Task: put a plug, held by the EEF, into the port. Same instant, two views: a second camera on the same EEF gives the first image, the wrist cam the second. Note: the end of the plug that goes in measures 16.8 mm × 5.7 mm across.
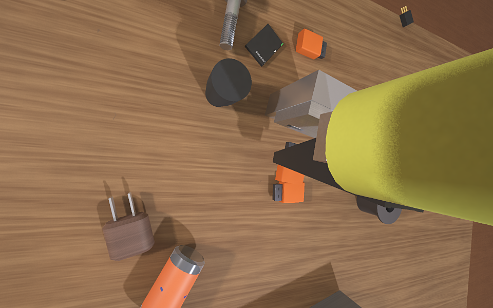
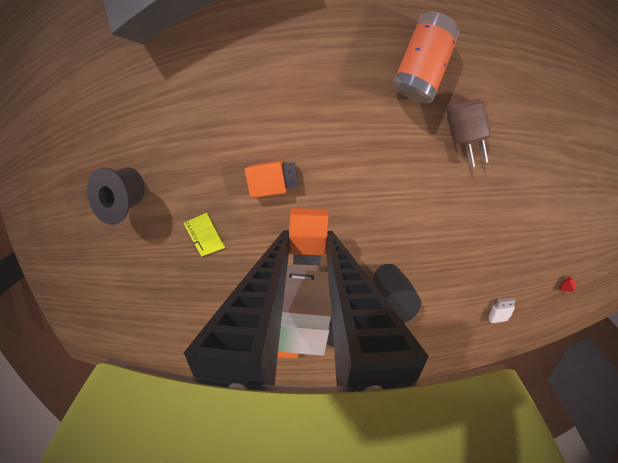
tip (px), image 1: (295, 144)
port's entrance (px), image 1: (295, 127)
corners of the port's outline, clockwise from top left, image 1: (285, 125), (289, 124), (304, 130), (300, 130)
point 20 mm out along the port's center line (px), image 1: (290, 148)
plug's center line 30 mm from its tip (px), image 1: (289, 178)
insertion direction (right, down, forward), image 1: [0.25, -0.96, 0.08]
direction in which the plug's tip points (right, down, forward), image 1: [0.20, -0.98, 0.07]
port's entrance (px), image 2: (301, 276)
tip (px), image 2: (306, 262)
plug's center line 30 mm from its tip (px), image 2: (308, 218)
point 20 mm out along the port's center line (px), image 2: (304, 250)
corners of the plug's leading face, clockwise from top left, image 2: (293, 260), (320, 261), (320, 265), (293, 264)
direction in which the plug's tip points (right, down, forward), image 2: [-0.04, 0.91, 0.40]
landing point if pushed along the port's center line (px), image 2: (304, 284)
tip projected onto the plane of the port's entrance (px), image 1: (300, 125)
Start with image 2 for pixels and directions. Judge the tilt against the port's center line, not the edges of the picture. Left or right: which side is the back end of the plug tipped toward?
Left
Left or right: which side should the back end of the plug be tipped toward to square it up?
Right
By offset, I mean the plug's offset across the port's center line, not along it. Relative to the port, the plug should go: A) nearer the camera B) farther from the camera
B
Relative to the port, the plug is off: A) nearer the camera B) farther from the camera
A
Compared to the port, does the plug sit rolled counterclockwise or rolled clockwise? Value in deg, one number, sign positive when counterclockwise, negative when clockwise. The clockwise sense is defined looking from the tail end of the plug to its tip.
1.2
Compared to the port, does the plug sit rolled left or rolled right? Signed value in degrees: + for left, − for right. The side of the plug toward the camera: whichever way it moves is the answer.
-1.2
